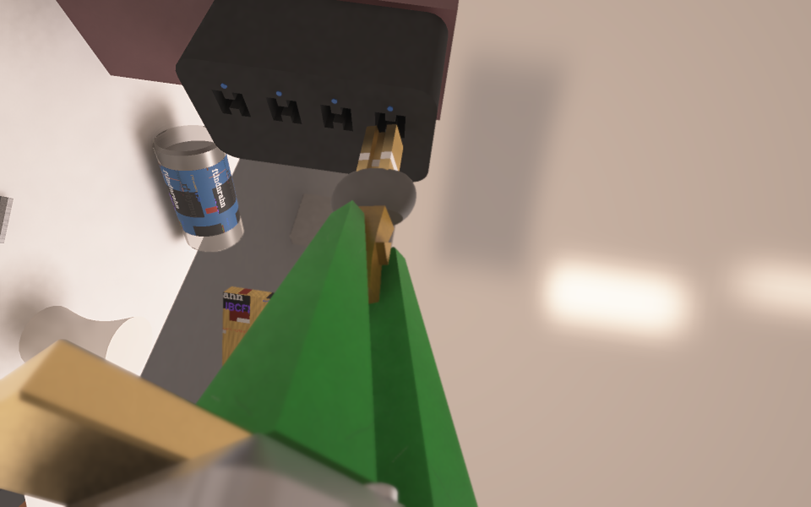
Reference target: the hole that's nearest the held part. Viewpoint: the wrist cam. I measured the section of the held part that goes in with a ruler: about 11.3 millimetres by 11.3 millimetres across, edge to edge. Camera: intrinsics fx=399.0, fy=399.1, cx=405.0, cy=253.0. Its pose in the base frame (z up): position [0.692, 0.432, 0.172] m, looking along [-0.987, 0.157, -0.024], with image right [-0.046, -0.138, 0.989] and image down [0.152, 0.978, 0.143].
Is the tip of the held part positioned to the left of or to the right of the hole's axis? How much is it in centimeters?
left, 0.08 cm

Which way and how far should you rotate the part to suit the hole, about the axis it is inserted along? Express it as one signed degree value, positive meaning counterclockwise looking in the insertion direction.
-15°

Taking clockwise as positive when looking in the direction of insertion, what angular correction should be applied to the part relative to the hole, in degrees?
15°

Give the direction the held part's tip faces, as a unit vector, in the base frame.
[-0.62, -0.79, -0.02]

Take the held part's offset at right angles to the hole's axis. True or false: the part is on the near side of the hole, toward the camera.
True

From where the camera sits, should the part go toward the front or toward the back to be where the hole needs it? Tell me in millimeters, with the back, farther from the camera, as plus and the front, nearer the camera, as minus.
+1.7 mm

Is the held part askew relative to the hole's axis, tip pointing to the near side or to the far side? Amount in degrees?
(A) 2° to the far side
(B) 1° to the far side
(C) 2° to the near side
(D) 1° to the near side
A

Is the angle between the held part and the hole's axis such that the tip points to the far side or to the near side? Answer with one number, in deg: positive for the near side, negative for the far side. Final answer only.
-2

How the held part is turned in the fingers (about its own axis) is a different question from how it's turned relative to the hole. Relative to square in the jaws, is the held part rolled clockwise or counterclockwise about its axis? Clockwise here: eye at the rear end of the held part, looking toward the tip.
clockwise

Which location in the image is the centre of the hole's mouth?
[390, 125]

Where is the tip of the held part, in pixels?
[385, 136]

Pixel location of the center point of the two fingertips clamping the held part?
[370, 234]

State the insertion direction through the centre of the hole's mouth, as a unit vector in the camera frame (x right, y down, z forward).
[0.14, -0.88, 0.45]

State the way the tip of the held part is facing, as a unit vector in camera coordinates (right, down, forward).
[0.12, -0.86, 0.49]

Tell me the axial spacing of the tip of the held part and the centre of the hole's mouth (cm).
0.73 cm

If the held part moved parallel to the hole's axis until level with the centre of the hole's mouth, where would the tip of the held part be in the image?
[388, 122]
